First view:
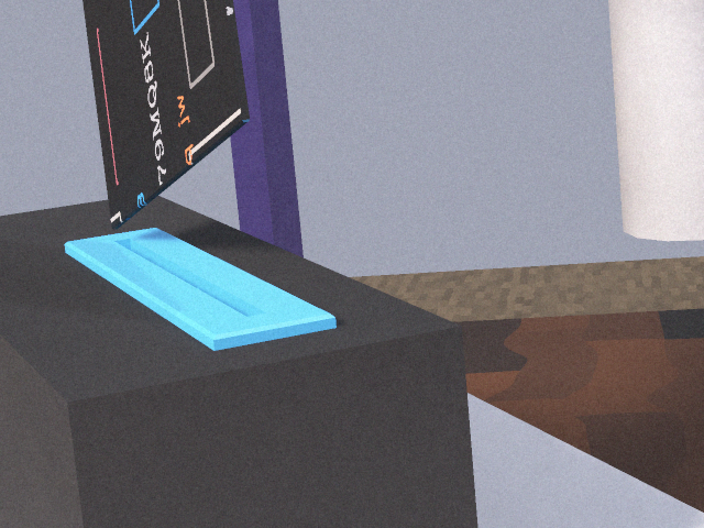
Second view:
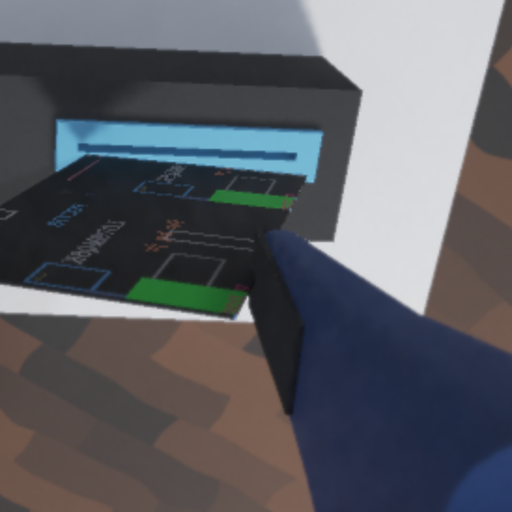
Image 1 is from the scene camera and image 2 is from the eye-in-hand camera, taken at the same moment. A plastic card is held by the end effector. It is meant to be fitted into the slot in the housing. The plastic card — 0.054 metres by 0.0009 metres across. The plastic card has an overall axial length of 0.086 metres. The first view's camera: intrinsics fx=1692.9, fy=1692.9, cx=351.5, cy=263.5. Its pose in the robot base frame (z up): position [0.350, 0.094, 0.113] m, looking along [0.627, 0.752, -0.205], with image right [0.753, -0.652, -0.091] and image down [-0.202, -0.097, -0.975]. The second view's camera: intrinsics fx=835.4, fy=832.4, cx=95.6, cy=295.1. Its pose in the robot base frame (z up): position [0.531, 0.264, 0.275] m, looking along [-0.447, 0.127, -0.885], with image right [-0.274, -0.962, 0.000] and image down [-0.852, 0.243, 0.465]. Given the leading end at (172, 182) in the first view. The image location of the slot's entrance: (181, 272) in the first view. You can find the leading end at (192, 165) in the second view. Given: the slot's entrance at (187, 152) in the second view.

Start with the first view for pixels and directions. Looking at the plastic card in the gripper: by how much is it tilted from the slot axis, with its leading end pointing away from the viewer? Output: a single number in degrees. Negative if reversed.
-20
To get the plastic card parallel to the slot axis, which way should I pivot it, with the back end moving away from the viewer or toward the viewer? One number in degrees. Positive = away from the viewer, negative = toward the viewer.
-20
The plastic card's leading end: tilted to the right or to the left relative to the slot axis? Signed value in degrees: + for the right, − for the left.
1
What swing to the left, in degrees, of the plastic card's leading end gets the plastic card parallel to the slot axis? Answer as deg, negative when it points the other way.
1
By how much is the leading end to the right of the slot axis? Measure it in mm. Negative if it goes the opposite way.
0.3
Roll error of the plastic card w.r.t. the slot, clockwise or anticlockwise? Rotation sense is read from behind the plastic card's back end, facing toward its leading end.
Anticlockwise
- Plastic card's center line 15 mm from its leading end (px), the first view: (156, 60)
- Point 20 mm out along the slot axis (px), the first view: (162, 107)
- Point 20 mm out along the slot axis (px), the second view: (195, 179)
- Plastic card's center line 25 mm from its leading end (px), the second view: (164, 191)
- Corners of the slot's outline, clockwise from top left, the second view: (78, 143), (296, 152), (295, 161), (78, 151)
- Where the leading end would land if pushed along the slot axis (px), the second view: (187, 151)
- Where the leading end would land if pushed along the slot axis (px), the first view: (183, 272)
